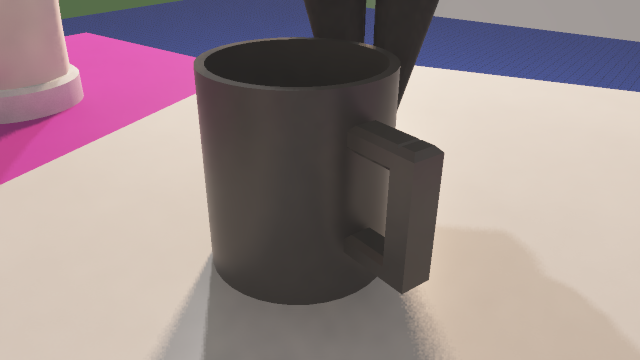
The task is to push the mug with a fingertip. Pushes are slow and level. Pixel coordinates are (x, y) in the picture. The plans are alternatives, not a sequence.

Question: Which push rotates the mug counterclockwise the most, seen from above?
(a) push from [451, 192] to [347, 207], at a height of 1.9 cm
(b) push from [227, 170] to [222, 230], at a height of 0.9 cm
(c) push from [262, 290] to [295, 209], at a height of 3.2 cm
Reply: (b)

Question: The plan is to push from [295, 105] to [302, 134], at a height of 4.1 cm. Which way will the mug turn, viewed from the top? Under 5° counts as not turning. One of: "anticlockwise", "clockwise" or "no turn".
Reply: no turn

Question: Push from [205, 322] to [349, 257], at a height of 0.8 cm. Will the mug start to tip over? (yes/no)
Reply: no

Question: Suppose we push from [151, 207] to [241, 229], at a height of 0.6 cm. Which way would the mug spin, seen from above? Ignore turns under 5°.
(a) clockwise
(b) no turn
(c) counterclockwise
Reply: b
